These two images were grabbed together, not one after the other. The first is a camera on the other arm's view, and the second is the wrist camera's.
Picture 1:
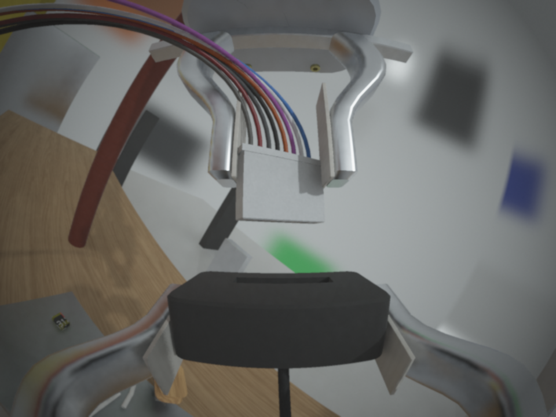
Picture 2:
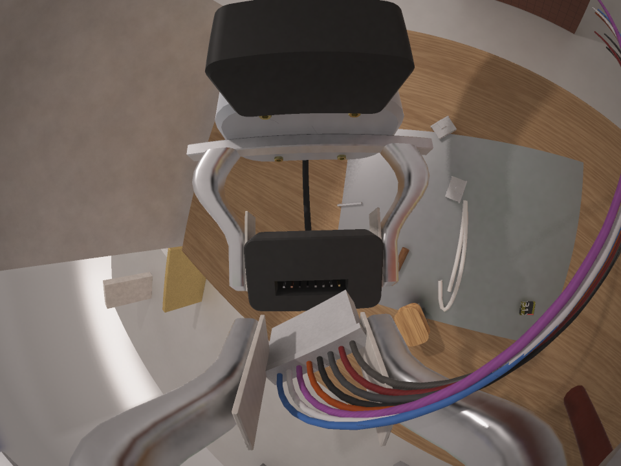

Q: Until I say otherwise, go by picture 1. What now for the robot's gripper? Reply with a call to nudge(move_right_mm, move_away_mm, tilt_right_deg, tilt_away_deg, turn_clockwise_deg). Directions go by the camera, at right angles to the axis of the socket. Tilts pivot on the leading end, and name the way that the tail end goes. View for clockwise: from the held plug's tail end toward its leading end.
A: nudge(-0.1, -3.0, 1, -6, 30)
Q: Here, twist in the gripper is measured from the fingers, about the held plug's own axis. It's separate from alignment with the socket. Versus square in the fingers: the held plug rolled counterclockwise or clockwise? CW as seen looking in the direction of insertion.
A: counterclockwise
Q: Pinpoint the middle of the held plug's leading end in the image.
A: [283, 221]
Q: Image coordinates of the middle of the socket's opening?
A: [283, 280]
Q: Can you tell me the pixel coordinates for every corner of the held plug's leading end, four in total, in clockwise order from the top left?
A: [235, 220], [242, 218], [325, 222], [314, 224]
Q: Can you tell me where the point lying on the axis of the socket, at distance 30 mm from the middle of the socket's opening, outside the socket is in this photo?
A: [283, 173]
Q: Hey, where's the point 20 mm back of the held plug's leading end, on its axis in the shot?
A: [282, 156]
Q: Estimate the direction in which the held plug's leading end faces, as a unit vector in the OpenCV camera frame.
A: [0.01, 0.99, -0.17]
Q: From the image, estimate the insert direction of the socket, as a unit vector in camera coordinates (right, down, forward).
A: [0.00, 1.00, -0.06]
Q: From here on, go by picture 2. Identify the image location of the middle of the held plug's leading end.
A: [312, 315]
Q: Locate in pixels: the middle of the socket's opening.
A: [311, 287]
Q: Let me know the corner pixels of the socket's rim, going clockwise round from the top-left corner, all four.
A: [274, 281], [348, 279], [348, 293], [275, 295]
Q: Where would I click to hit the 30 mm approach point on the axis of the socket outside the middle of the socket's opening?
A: [312, 329]
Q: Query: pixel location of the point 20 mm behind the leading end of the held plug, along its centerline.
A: [314, 359]
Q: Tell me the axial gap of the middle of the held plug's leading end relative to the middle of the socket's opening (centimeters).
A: 1.65 cm
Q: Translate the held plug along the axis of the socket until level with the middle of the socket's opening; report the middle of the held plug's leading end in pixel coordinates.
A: [311, 295]
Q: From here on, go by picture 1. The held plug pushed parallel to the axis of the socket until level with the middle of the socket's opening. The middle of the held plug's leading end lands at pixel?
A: [283, 278]
